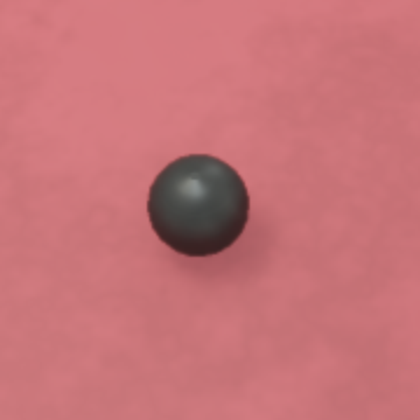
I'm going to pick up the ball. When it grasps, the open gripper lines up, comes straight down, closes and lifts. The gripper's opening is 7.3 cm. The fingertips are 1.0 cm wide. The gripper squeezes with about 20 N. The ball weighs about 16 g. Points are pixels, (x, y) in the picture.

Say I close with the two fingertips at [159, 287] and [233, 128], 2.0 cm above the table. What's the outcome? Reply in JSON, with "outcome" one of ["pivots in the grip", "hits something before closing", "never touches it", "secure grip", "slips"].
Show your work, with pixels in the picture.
Way in: clear.
The fingers overlap it by 1.8 cm from their tips.
Width at the pads: 3.5 cm
Once gripped, the pads press on it about 10° from head-on.
Weight: about 16 g
Center of mass: [198, 205], 0.0 cm horizontally from the middle of where it's gripped
The pads can hold that.
Answer: {"outcome": "secure grip"}
